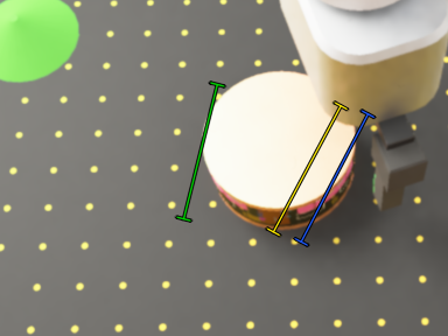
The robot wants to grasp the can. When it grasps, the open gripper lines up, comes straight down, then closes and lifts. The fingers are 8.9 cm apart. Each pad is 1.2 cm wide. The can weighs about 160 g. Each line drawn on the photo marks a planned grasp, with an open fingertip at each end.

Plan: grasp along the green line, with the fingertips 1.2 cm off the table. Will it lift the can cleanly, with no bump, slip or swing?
No.
